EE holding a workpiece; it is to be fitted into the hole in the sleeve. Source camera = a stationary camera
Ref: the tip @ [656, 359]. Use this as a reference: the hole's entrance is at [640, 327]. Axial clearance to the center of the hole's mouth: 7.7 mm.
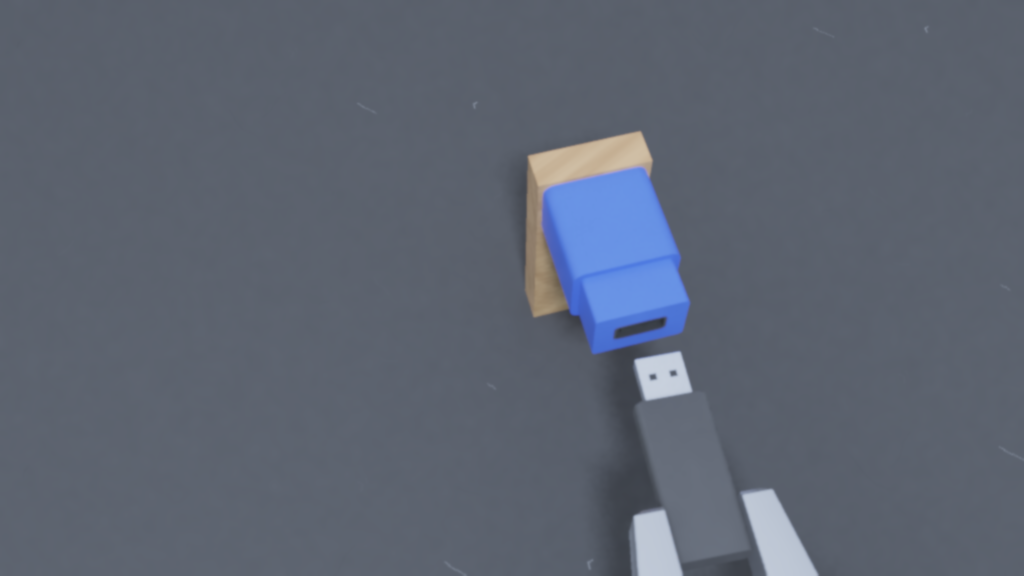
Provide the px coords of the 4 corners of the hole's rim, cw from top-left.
[617, 328], [664, 317], [662, 327], [615, 338]
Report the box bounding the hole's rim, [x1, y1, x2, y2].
[615, 317, 664, 338]
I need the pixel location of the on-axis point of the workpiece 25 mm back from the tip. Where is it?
[682, 449]
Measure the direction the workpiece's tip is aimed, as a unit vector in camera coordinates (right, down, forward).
[-0.20, -0.86, 0.48]
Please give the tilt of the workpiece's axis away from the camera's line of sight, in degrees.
66.4
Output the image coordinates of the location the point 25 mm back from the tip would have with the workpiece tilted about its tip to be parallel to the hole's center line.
[688, 447]
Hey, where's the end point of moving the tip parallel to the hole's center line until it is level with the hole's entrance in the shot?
[647, 333]
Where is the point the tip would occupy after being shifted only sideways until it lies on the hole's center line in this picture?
[649, 353]
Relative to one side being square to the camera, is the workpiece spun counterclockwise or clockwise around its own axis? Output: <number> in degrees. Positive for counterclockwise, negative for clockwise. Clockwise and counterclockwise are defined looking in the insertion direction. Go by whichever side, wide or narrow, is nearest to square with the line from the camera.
-12.8
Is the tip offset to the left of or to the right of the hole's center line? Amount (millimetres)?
1 mm right
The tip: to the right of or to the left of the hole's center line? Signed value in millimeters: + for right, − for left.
1
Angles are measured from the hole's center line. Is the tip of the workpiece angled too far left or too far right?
Too far right
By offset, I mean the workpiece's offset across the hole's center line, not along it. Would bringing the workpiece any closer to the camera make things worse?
No
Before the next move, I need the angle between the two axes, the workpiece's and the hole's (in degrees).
3.9
